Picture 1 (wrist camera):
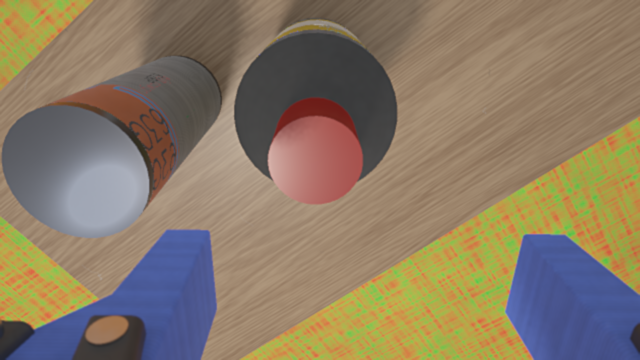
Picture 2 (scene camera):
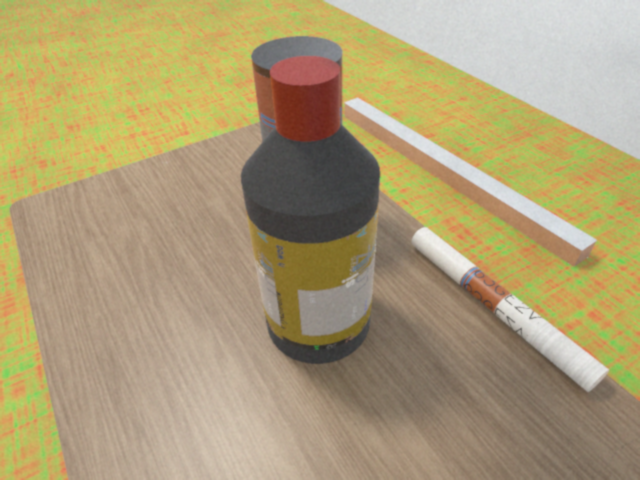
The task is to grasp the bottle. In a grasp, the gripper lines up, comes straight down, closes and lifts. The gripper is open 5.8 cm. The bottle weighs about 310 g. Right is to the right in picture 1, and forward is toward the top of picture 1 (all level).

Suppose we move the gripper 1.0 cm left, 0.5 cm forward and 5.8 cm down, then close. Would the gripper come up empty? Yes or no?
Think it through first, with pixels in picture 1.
Open fingertips: (219, 149) and (405, 152)
Their height above the table: 15.4 cm
Way in: clear.
The fingers overlap it by 0.8 cm from their tips.
Width at the pads: 2.7 cm
Once gripped, the pads press on it head-on.
Weight: about 310 g
Center of mass: (316, 93), 0.1 cm horizontally from the middle of where it's gripped
The pads can hold that.
Answer: No
